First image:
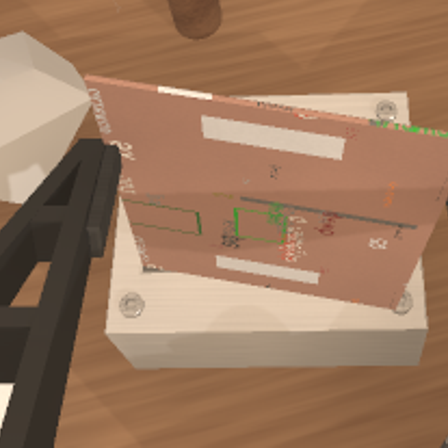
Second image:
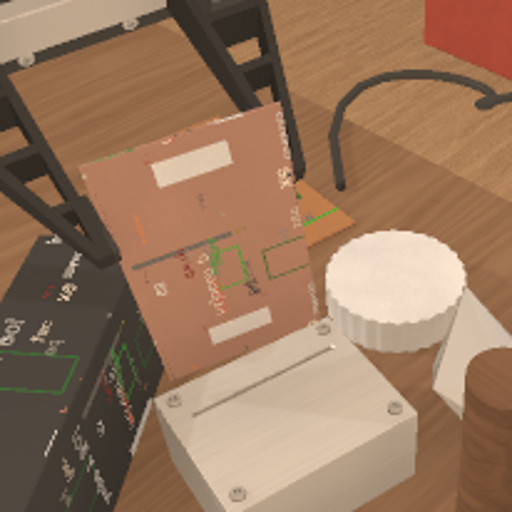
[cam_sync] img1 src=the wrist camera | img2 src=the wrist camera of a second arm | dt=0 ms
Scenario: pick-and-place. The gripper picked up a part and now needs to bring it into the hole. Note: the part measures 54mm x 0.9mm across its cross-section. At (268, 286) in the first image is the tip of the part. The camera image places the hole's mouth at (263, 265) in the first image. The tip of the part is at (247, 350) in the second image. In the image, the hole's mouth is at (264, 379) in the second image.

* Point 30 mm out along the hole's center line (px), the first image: (252, 219)
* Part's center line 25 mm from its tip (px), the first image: (269, 248)
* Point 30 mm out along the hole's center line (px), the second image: (255, 316)
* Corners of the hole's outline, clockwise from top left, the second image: (193, 412), (328, 345), (331, 348), (195, 415)
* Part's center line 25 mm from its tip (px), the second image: (231, 298)
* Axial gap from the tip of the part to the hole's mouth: 9 mm
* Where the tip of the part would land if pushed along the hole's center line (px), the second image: (250, 368)
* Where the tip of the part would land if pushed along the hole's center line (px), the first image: (271, 298)
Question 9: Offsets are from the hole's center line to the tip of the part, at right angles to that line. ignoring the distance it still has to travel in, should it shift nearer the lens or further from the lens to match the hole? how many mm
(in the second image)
nearer the lens, 6 mm
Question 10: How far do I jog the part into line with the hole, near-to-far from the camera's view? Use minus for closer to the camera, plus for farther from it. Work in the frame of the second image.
-6 mm
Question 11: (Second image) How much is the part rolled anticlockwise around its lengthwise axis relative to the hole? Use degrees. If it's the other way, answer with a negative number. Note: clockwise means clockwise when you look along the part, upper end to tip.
-9
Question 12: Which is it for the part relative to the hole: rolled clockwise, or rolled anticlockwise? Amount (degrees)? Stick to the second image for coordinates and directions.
Clockwise, 9°
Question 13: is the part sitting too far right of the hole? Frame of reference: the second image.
no
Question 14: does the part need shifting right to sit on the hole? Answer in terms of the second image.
yes
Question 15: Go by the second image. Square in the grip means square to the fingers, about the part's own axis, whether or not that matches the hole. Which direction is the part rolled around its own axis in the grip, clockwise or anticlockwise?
Clockwise
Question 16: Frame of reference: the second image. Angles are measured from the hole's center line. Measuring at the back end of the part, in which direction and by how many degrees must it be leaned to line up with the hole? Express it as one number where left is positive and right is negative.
-4°
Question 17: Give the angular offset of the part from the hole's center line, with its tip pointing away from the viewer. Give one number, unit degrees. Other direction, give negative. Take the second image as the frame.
2
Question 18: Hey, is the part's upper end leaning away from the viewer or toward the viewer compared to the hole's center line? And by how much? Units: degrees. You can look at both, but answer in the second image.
Toward, 2°
